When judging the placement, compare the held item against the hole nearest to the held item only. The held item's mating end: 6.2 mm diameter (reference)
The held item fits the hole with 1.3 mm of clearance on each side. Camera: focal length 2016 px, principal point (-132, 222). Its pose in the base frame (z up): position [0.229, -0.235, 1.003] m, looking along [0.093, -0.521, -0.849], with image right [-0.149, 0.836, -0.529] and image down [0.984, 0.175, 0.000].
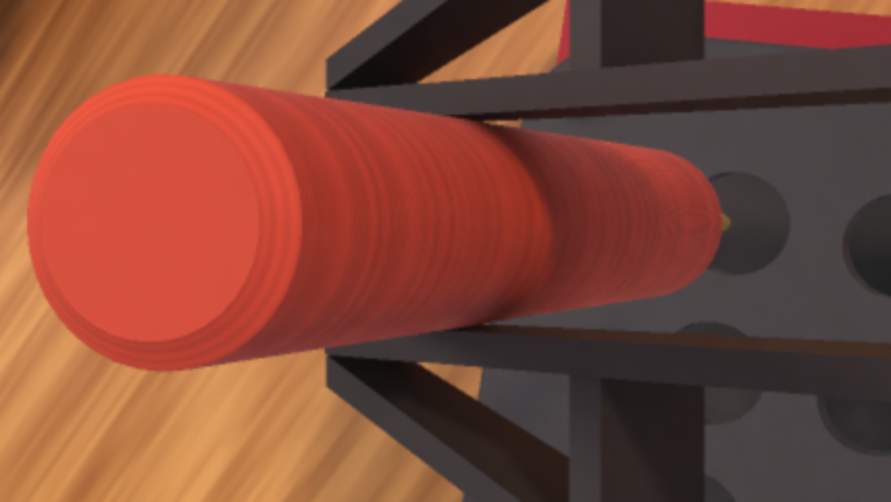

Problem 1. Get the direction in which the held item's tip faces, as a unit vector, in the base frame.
[0.00, 0.00, -1.00]
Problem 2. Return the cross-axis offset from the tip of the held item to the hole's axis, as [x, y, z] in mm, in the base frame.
[0.3, -1.4, 0.0]
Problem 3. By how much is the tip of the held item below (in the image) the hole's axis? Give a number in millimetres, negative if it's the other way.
-0.1
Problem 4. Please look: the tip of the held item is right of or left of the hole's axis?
Right
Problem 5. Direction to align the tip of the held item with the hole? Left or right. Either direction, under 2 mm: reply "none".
none
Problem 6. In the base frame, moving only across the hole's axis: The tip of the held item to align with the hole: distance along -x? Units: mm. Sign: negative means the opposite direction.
-0.3
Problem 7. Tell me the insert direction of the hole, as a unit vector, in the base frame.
[0.00, 0.00, -1.00]
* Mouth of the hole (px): (733, 223)
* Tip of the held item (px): (721, 222)
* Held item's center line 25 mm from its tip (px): (657, 222)
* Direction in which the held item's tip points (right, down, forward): [0.53, 0.00, 0.85]
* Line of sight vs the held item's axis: 9.0°
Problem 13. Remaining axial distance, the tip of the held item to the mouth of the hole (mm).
Can't tell exactly when looking along the axis: roughly 12 to 31 mm. A look from the side would help.
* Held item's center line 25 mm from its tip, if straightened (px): (657, 222)
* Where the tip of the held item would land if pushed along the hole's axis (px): (752, 222)
